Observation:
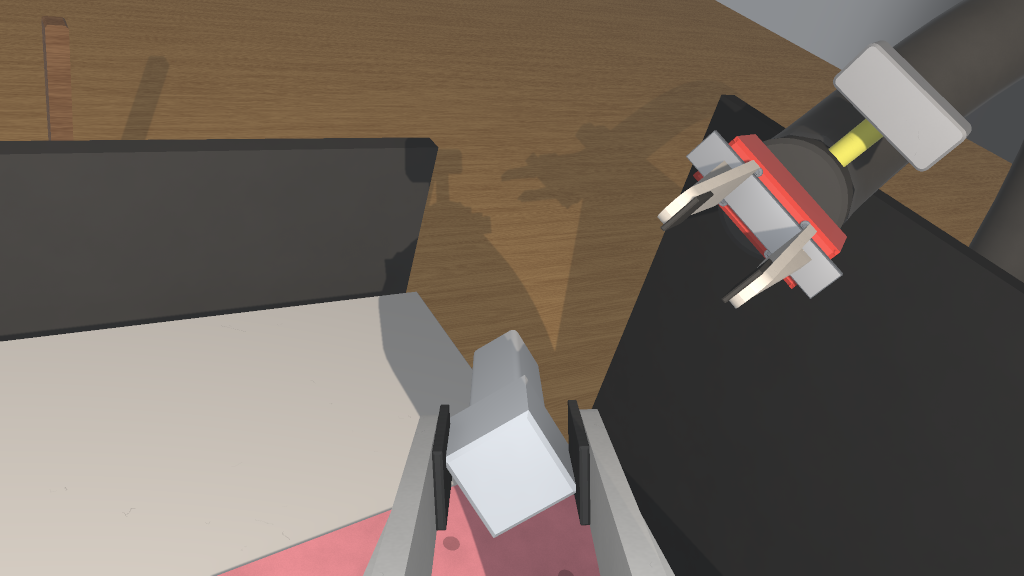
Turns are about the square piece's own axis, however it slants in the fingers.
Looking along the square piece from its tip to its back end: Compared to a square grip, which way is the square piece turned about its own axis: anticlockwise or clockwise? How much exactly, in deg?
clockwise, 29°
